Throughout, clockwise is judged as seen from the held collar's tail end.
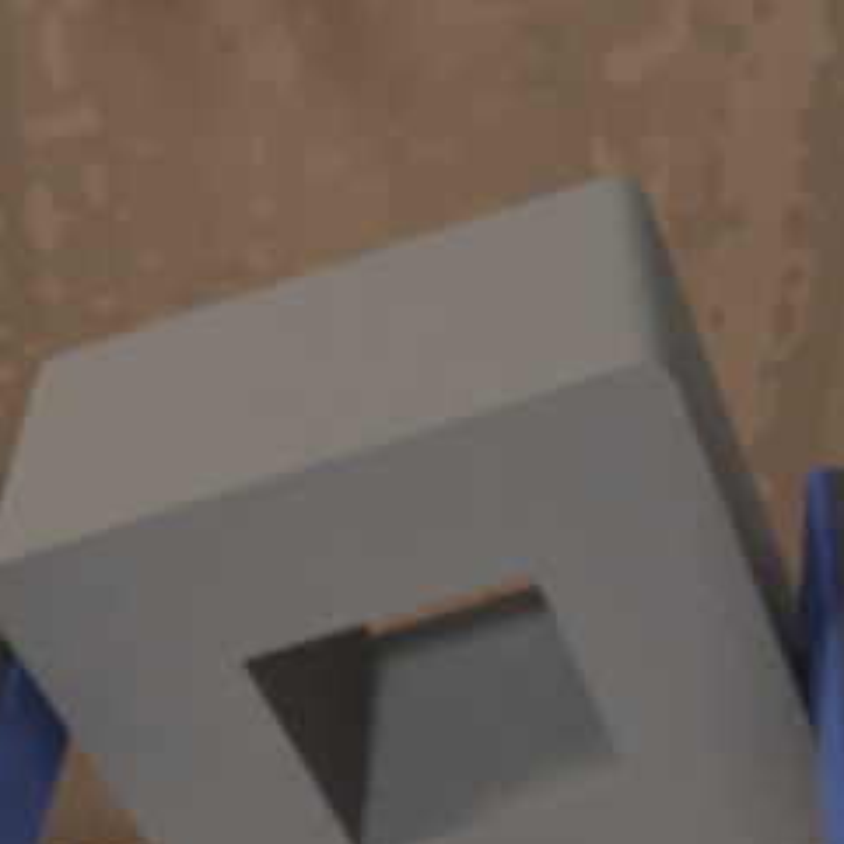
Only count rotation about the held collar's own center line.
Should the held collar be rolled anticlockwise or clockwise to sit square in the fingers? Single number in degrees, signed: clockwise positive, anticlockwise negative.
19

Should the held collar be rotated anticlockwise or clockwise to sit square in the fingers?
Clockwise
